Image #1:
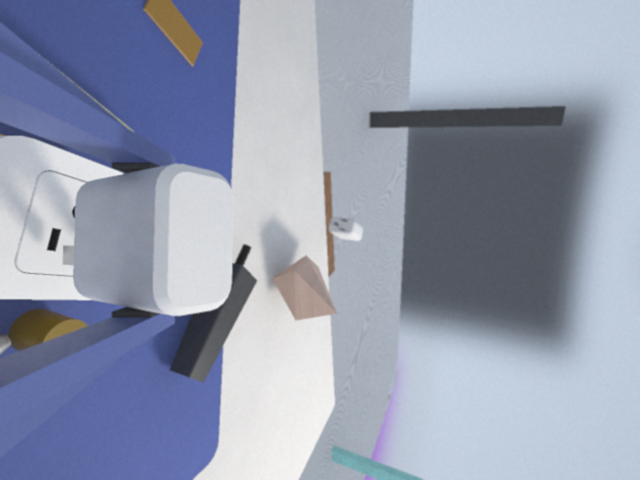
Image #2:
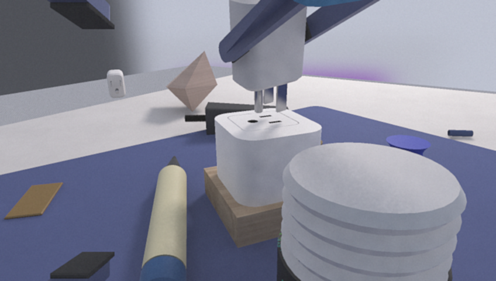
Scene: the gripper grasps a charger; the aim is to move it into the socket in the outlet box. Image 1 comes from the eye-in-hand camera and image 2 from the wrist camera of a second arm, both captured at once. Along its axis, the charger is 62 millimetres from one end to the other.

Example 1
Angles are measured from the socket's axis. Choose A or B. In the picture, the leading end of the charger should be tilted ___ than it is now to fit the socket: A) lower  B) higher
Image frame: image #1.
B
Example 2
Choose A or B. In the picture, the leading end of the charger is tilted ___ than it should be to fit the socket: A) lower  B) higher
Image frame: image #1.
A
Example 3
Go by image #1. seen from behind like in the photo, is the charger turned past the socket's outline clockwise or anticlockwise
anticlockwise
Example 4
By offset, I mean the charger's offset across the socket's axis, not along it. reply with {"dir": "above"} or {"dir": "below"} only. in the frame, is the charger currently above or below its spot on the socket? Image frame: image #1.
{"dir": "below"}
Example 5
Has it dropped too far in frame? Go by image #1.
Yes
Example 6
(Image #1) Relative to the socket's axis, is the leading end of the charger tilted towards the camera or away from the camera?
away
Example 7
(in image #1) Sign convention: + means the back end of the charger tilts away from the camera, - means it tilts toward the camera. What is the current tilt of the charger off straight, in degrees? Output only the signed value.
-11
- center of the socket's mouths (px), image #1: [77, 228]
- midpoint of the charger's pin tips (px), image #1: [86, 239]
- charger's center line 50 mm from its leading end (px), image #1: [174, 239]
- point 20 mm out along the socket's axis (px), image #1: [115, 234]
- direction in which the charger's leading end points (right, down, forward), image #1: [-0.84, 0.00, 0.55]
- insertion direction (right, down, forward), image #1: [-0.91, -0.12, 0.40]
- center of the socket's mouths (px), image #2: [262, 120]
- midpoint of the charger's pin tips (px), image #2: [267, 109]
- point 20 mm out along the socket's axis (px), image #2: [262, 85]
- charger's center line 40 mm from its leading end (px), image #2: [268, 38]
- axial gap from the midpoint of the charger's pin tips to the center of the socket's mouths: 0.0059 m
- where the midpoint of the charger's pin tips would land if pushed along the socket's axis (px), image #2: [267, 119]
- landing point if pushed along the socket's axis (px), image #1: [75, 238]
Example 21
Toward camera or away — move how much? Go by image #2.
1.8 mm toward the camera.
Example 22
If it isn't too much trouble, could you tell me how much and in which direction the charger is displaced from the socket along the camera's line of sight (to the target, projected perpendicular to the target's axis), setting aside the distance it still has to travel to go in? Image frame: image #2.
1.8 mm away from the camera
